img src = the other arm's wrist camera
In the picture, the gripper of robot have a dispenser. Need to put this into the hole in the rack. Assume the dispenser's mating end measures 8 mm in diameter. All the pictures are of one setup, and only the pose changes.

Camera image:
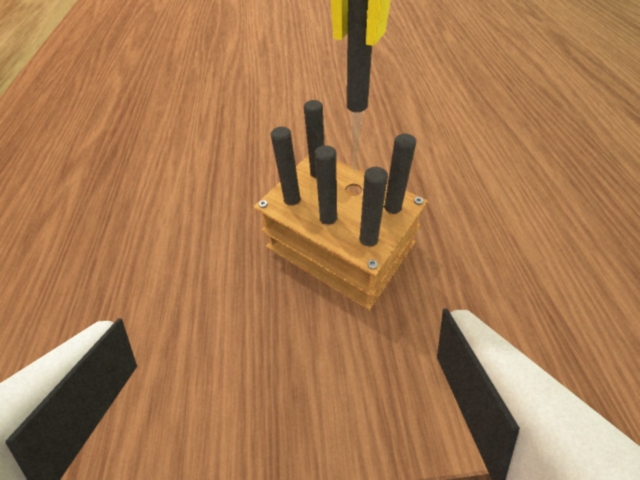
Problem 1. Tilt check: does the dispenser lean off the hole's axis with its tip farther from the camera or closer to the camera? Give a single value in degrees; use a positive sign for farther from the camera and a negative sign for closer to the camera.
0
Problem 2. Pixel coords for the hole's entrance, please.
(353, 189)
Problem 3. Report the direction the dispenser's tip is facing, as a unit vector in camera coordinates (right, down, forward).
[0.05, 0.58, 0.81]

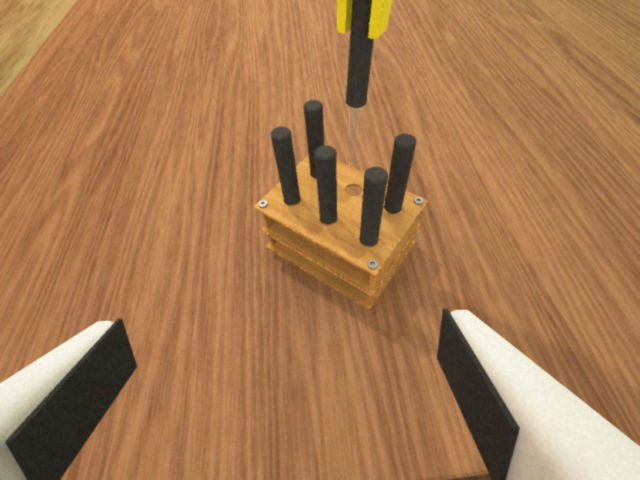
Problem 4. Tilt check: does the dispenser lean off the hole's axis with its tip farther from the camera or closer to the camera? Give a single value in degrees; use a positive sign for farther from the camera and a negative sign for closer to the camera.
-5
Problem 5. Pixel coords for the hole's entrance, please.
(353, 189)
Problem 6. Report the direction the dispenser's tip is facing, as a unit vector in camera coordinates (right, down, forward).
[-0.01, 0.65, 0.76]
